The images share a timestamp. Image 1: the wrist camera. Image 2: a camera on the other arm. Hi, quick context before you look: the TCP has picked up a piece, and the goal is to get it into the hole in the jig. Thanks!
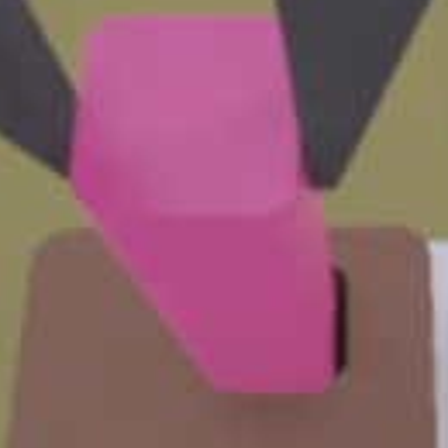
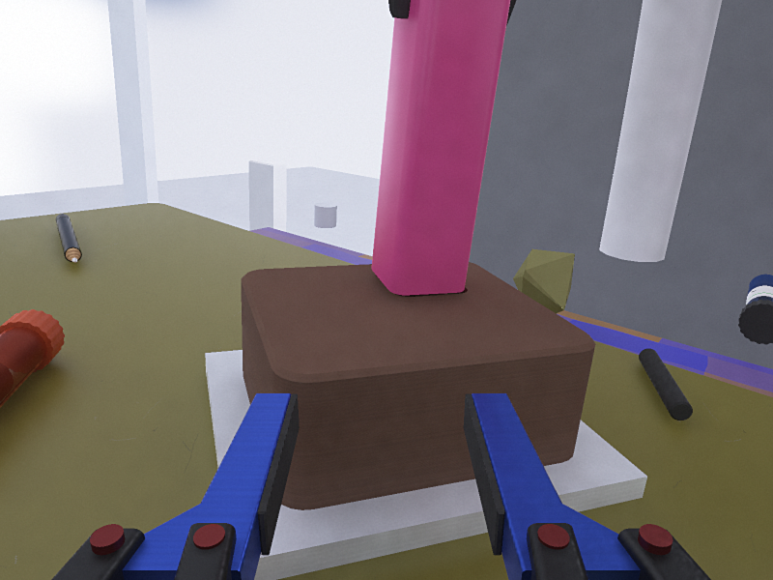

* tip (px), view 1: (272,332)
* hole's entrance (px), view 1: (288,320)
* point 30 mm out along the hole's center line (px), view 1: (274,271)
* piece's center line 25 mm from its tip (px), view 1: (259,300)
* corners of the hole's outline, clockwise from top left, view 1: (230,266), (348,264), (348,378), (224,379)
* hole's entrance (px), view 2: (420,281)
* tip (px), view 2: (416,278)
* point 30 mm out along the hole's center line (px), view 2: (427,204)
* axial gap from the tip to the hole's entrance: 3.0 mm
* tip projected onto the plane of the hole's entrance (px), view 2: (416,285)
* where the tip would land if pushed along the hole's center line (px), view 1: (273,336)
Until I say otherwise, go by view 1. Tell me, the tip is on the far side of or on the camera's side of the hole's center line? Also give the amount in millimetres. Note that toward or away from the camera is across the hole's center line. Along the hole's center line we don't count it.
2.8 mm to the camera's side
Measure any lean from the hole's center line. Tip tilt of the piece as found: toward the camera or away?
As found, the tip is tilted 4° away from the camera.
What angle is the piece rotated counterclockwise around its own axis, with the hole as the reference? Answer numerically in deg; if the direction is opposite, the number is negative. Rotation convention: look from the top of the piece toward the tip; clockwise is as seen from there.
0
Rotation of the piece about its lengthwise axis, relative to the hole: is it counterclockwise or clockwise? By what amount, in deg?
0°
